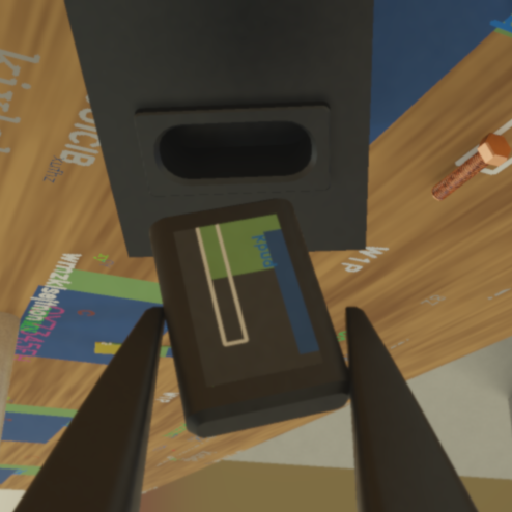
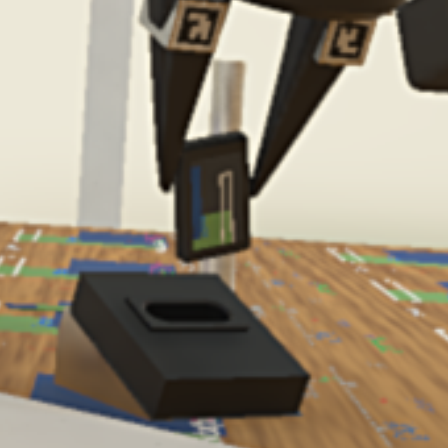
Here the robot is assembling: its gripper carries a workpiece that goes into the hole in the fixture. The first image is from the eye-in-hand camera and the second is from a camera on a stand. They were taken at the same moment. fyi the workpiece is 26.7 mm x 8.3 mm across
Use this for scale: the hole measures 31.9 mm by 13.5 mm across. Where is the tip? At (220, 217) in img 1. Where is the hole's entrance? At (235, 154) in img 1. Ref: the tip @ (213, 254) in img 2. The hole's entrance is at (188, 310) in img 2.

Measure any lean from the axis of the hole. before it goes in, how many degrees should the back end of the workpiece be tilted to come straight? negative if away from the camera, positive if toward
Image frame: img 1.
+8°

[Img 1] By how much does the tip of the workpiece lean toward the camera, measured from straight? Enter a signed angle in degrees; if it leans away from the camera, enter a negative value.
8°

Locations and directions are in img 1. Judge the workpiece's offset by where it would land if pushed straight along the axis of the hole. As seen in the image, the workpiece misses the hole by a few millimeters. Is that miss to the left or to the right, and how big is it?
To the left, 2 mm

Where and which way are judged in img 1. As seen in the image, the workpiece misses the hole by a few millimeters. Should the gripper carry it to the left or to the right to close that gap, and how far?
To the right, 2 mm

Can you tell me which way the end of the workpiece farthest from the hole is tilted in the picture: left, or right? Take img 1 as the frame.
Right

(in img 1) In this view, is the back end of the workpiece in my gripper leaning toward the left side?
No

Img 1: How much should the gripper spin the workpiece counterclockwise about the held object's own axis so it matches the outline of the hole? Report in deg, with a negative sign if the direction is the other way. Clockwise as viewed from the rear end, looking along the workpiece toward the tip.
3

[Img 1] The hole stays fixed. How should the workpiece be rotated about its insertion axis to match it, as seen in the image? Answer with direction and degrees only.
counterclockwise 3 degrees

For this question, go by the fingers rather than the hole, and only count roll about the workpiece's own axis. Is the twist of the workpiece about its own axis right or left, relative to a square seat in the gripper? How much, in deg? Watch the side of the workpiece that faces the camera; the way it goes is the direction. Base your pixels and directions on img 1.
1° right

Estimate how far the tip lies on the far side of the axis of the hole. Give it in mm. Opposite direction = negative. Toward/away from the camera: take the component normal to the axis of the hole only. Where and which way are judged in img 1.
-2
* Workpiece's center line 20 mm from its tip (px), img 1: (243, 304)
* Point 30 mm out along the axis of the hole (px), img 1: (227, 250)
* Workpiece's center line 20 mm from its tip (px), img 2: (212, 199)
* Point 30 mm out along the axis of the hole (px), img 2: (211, 234)
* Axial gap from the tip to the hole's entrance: 24 mm
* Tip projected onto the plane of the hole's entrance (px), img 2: (194, 314)
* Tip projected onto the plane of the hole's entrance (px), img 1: (227, 144)

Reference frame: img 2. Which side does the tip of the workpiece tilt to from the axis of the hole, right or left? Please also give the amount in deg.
17° right

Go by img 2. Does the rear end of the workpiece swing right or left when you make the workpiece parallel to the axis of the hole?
Right
